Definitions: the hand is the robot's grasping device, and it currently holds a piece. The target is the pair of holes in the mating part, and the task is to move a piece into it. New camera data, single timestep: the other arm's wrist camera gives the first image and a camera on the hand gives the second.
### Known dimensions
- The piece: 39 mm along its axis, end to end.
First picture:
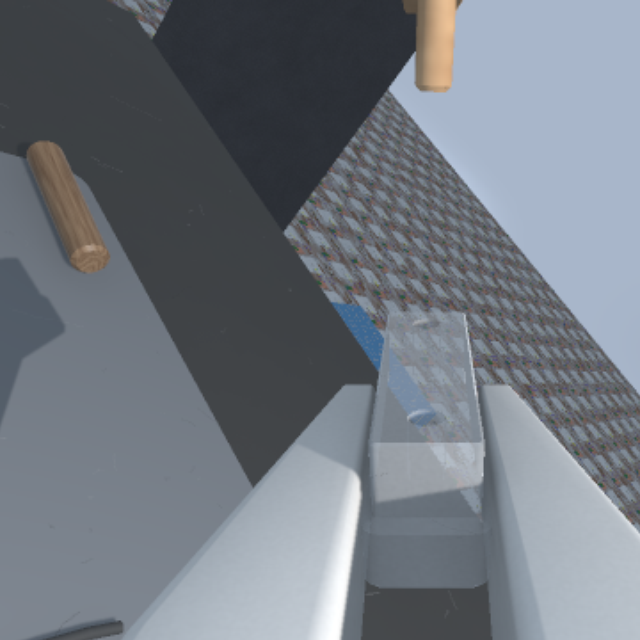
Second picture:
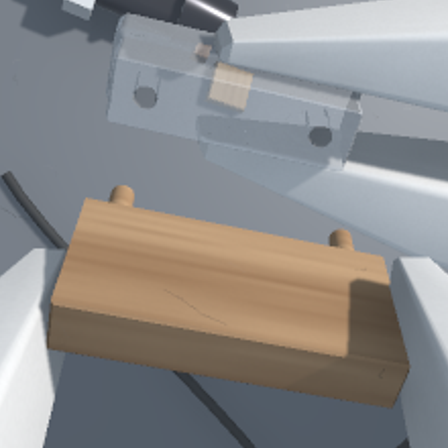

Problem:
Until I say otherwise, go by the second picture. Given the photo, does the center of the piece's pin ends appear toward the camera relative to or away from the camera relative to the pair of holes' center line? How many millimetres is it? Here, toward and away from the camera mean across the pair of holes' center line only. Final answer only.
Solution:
0 mm
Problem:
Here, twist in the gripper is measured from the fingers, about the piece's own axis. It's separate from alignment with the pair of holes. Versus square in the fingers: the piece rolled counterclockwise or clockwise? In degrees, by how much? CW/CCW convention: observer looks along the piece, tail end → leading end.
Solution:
Clockwise, 11°
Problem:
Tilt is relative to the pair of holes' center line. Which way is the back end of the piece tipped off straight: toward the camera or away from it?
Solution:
The back end is tipped toward the camera.
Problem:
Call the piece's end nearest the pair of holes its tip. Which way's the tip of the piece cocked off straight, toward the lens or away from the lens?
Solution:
Away
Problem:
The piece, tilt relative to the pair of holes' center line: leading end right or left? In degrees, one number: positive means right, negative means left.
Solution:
1
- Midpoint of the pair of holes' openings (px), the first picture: (426, 363)
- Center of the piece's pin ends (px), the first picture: (429, 89)
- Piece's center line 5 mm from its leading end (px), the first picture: (431, 47)
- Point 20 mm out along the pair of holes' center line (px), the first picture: (426, 240)
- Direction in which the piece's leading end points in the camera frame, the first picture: [-0.04, 0.89, 0.44]
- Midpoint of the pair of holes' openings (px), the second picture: (234, 117)
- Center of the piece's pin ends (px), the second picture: (233, 216)
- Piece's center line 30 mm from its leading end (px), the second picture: (231, 318)
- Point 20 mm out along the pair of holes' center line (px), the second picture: (234, 162)
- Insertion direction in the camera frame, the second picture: [-0.01, -0.60, 0.80]
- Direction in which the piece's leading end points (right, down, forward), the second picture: [0.00, -0.56, 0.83]
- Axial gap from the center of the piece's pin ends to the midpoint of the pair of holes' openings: 41 mm
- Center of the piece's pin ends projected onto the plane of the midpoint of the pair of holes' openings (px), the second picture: (233, 115)
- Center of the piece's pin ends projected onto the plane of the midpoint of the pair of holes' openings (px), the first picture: (429, 363)
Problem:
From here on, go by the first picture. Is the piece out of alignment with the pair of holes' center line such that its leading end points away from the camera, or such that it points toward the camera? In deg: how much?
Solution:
Toward, 1°
